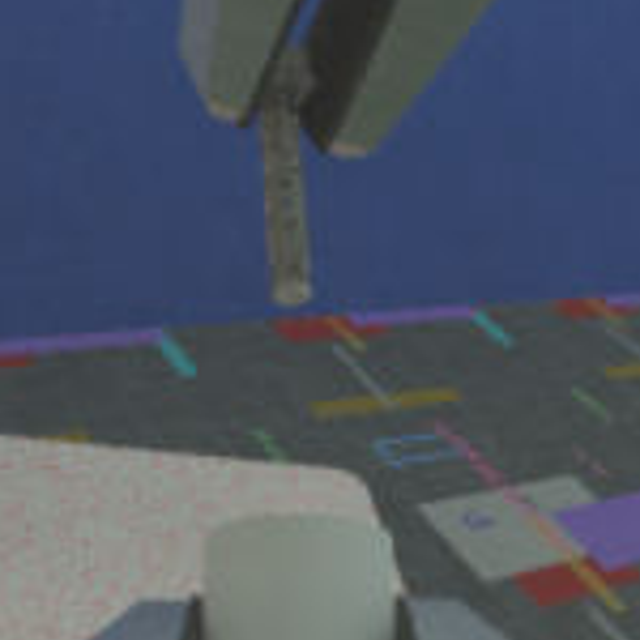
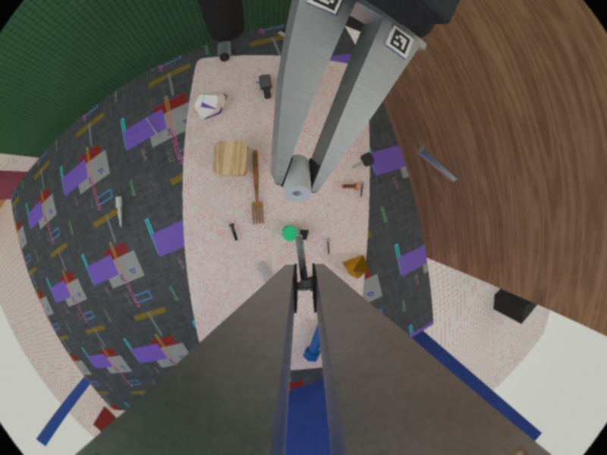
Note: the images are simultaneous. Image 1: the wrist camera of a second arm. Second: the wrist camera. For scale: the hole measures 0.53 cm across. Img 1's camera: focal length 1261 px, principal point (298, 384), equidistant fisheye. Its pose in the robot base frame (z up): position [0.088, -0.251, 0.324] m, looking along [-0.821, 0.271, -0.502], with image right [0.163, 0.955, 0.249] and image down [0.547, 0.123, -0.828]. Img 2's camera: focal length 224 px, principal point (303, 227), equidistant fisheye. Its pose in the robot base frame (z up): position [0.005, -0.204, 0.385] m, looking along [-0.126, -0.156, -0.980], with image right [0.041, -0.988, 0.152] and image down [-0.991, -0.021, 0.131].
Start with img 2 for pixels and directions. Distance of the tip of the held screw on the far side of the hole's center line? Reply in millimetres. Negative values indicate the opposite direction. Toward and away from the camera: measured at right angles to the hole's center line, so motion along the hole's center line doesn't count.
2
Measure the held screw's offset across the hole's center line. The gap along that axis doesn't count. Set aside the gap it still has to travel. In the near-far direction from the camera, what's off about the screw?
It's too far from the camera.
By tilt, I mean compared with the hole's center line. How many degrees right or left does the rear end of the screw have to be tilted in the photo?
4.2° left.
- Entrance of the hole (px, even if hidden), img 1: (298, 542)
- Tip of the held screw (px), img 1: (291, 296)
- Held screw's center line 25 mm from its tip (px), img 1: (276, 83)
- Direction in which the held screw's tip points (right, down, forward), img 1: [0.07, 0.92, -0.38]
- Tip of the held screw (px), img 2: (298, 236)
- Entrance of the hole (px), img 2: (297, 194)
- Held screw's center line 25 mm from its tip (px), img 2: (304, 283)
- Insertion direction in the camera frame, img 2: [-0.05, -0.90, 0.43]
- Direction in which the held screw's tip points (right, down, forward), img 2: [-0.12, -0.90, 0.43]
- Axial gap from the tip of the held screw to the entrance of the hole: 25 mm
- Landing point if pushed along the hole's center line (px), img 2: (297, 196)
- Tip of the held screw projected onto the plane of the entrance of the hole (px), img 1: (291, 548)
